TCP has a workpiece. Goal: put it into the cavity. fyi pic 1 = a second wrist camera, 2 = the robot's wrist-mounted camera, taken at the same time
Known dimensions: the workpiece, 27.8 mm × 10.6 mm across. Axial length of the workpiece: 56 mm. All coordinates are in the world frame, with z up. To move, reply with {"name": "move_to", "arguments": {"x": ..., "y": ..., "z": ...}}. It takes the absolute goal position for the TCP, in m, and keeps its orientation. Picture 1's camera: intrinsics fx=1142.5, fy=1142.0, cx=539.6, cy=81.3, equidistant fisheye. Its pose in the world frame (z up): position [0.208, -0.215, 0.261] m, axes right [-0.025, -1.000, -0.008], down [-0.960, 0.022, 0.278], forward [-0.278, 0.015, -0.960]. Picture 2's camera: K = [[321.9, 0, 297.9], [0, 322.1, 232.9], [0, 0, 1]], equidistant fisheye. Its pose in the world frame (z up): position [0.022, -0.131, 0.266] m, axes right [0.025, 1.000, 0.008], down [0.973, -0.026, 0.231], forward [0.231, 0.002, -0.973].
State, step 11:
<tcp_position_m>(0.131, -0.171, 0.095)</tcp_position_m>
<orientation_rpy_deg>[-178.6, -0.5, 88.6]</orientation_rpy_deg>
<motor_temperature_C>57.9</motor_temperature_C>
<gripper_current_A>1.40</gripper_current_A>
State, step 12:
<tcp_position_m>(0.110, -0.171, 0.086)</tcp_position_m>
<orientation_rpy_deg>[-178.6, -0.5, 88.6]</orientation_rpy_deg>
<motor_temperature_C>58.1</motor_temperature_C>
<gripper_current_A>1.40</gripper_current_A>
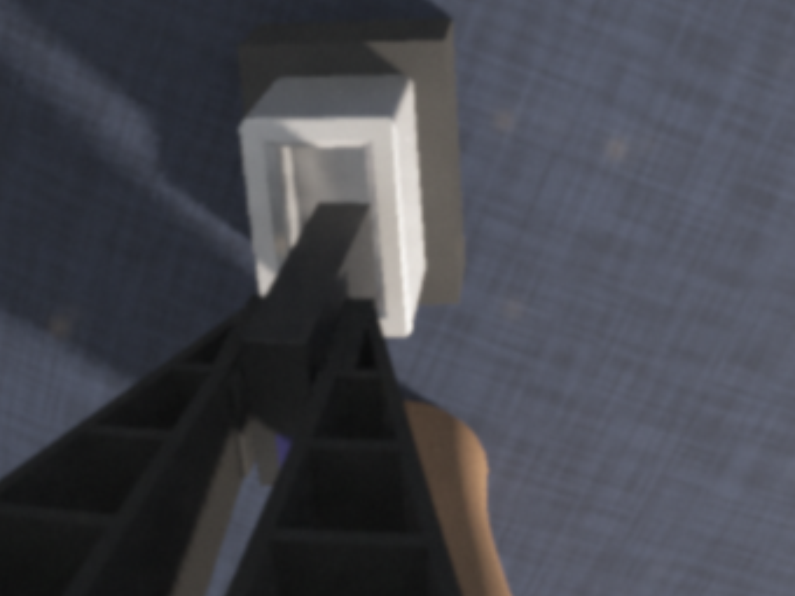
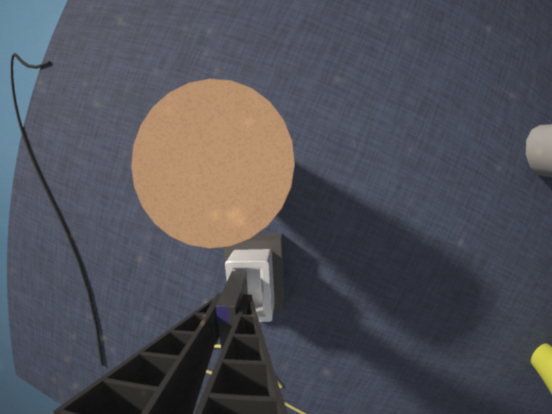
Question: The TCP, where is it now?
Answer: (0.110, -0.171, 0.086)
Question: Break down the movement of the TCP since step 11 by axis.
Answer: (-0.021, 0.000, -0.009)
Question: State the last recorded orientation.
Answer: [-178.6, -0.5, 88.6]
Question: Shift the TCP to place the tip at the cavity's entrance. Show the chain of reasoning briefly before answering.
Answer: Now at (0.110, -0.171, 0.086)
Move by (0.005, 0.005, -0.005)
x: 0.110 + 0.005 = 0.115
y: -0.171 + 0.005 = -0.166
z: 0.086 - 0.005 = 0.081
So: {"name": "move_to", "arguments": {"x": 0.115, "y": -0.166, "z": 0.081}}
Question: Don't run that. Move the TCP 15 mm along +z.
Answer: {"name": "move_to", "arguments": {"x": 0.110, "y": -0.171, "z": 0.101}}
